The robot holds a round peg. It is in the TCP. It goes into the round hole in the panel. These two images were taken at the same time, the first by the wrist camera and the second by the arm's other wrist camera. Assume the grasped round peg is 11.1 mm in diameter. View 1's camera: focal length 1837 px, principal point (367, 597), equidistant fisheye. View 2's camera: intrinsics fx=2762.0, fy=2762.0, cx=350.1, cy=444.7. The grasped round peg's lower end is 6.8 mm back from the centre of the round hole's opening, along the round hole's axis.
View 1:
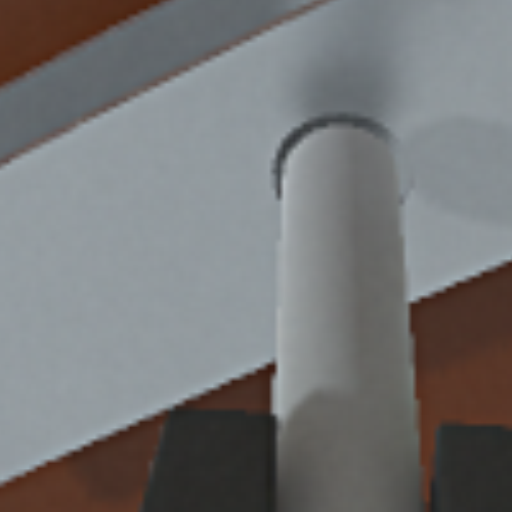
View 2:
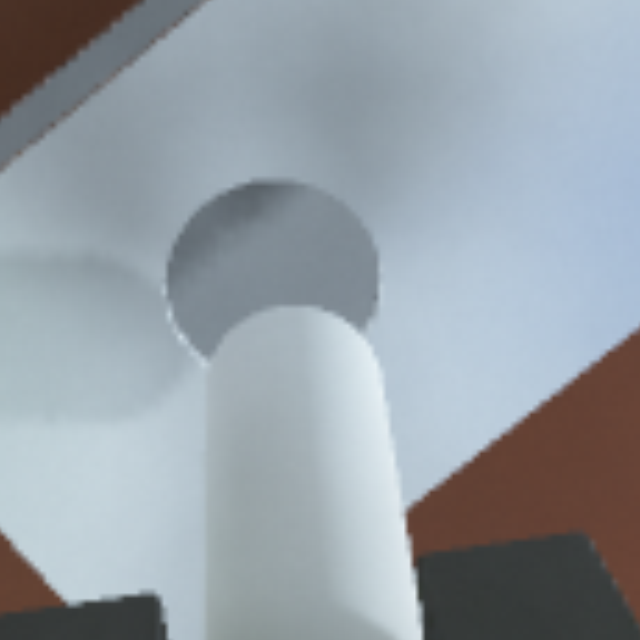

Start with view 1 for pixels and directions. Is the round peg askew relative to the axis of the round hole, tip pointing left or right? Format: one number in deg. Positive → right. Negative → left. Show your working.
Tip at (340, 169)
50 mm back along its center line: (346, 470)
If it were straight, that would be at (322, 498)
The difference has a component of 22.1 px right
At about 13.31 px/mm, that's 22.1 / 13.31 = 1.7 mm
Its rear end leans asin(1.7 / 50) = 2° that way, so its tip points left
So: -2
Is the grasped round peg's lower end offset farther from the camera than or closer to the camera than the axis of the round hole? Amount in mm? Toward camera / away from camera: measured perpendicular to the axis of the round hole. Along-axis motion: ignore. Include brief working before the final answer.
View 1: tip at (340, 169), round hole at (342, 175)
View 2: tip at (292, 380), round hole at (274, 286)
Let g be the gap along the axis, d the offset away from view 1's camera, and s the offset to the right in view 1
s ≈ -0.2 mm
In view 1 it looks -0.5 mm out along the axis: 0.5 g + 0.87 d = -0.5
In view 2 it looks 6.1 mm out along the axis: 0.26 g - 0.97 d - 0.03 s = 6.1
Solving: g = 6.8 mm, d = -4.5 mm
So: Closer, 4.5 mm
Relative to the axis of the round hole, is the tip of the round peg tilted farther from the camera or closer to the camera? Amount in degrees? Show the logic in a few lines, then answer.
Tip at (340, 169)
50 mm back along its center line: (346, 470)
If it were straight, that would be at (322, 498)
The difference has a component of 28.4 px closer to the camera
At about 10.28 px/mm, that's 28.4 / 10.28 = 2.8 mm
Its rear end leans asin(2.8 / 50) = 3° that way, so its tip points farther from the camera
So: Farther, 3 degrees
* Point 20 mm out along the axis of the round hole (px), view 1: (336, 281)
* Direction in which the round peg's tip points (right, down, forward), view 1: [-0.02, -0.64, 0.77]
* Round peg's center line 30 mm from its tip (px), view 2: (307, 572)
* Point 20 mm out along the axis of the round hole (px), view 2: (289, 373)
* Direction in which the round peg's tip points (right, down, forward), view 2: [-0.05, -0.36, 0.93]
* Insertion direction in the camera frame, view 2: [-0.07, -0.31, 0.95]
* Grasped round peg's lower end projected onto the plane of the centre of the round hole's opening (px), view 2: (287, 351)
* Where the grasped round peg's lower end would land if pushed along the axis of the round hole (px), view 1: (342, 136)
